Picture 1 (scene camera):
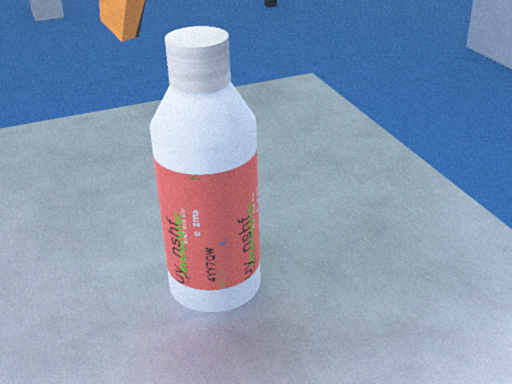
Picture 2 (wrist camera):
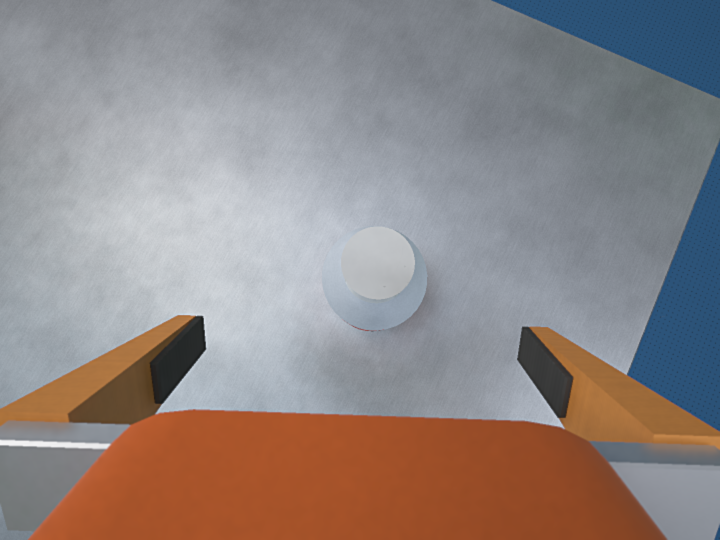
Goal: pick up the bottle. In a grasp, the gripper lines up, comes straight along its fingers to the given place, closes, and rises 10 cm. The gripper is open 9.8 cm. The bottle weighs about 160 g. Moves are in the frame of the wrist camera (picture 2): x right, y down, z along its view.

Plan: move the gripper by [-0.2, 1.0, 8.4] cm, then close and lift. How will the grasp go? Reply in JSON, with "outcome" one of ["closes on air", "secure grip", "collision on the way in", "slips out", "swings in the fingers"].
{"outcome": "slips out"}
